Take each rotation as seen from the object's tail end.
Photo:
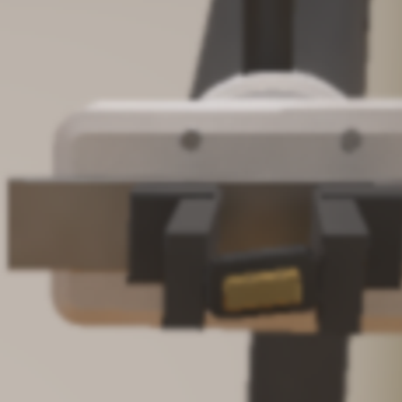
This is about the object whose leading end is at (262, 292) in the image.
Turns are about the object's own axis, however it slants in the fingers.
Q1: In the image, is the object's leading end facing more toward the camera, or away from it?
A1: toward
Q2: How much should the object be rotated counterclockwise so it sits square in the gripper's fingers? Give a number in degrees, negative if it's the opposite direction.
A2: 8
